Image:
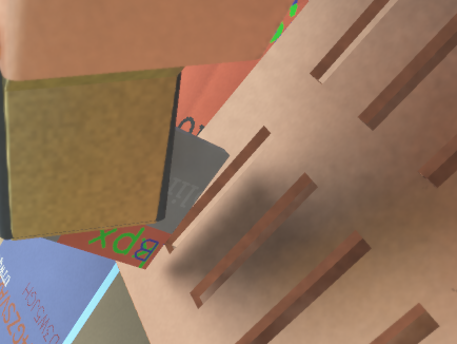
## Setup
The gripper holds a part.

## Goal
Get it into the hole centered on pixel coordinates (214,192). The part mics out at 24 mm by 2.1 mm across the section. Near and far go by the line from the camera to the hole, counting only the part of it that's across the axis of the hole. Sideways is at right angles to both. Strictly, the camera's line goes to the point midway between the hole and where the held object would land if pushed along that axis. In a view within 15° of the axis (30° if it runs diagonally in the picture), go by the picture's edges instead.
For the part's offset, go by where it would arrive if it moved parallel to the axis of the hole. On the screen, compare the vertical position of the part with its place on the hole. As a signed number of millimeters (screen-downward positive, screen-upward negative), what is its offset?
+5.2 mm

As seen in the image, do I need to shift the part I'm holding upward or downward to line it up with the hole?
upward

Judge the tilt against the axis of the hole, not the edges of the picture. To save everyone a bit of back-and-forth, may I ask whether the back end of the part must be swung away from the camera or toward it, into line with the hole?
Away

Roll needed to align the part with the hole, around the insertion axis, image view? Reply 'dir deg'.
cw 3

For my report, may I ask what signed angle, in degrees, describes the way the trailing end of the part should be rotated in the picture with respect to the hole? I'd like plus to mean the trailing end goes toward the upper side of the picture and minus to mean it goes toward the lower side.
+4°

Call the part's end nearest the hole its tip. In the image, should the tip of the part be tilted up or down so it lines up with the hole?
down

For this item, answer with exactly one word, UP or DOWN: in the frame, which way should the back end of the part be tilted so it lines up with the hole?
UP
